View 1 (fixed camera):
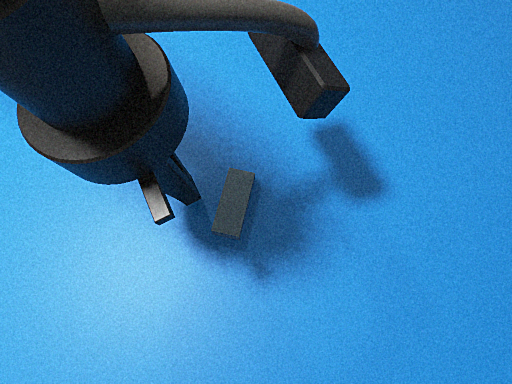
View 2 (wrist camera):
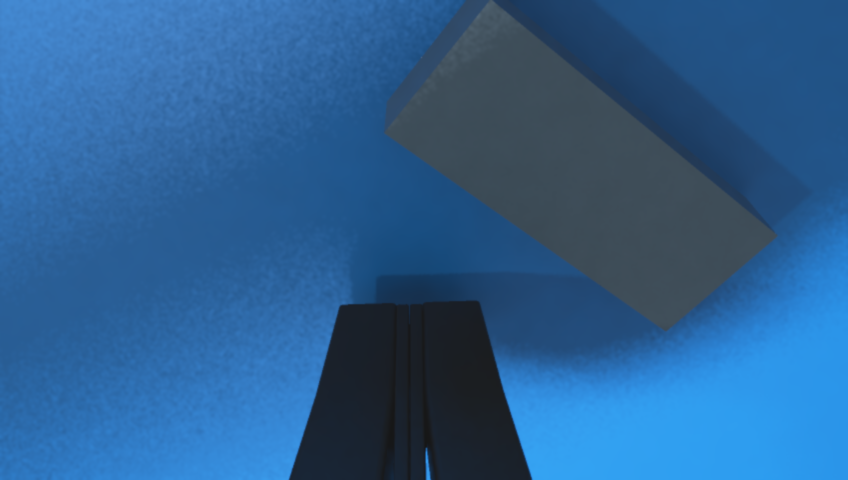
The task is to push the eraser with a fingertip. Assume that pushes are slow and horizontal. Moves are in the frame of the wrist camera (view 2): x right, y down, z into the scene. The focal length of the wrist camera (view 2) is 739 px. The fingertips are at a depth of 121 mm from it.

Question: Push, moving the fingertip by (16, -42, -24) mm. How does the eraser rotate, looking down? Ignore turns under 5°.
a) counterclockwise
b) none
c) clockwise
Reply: c

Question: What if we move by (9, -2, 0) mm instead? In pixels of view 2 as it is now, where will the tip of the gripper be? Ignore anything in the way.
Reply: (468, 320)
